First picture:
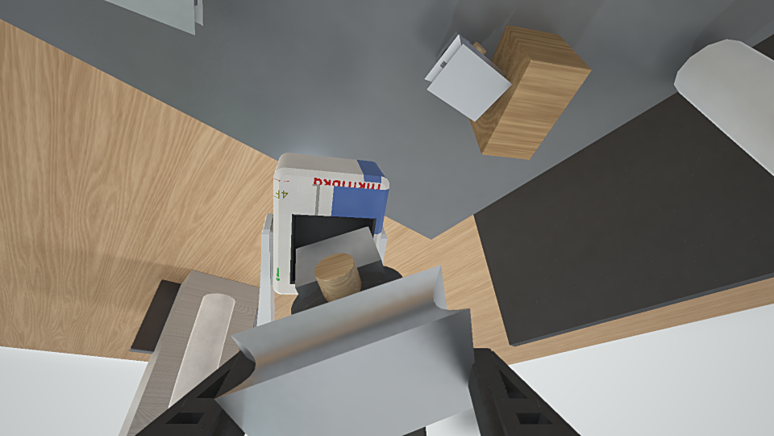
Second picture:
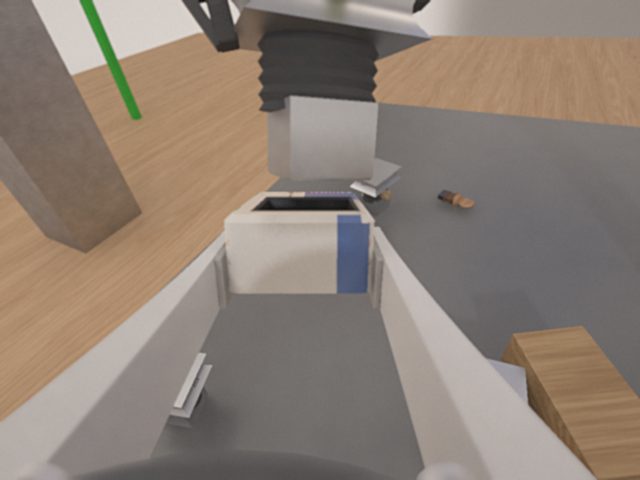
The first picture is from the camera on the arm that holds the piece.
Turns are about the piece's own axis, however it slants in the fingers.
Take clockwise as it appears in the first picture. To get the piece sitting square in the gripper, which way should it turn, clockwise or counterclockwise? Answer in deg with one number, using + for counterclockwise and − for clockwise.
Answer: -12
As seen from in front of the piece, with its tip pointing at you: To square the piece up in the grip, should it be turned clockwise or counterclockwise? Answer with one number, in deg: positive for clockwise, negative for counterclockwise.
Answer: -12
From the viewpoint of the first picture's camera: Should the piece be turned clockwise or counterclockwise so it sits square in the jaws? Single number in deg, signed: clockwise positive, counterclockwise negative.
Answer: 12
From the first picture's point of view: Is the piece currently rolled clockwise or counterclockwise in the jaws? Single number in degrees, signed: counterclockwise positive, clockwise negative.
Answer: 12
